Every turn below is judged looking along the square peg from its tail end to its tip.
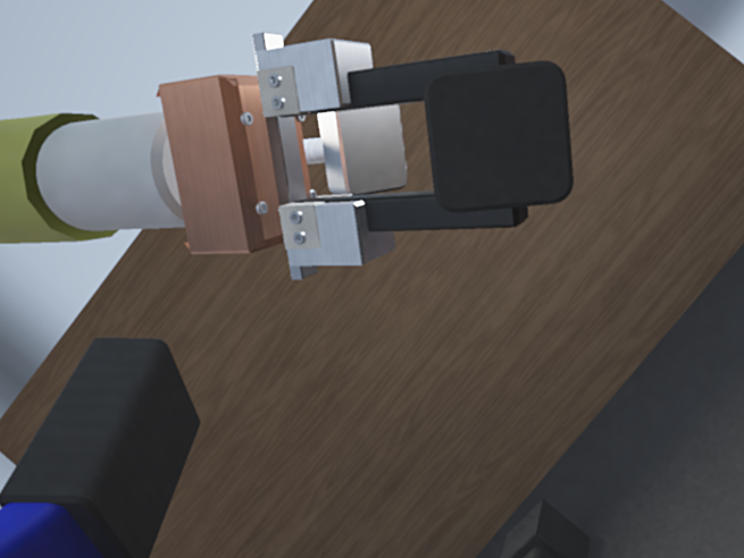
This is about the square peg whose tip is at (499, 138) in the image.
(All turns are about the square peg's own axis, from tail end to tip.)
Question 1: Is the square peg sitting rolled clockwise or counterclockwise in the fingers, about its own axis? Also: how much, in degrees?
0°
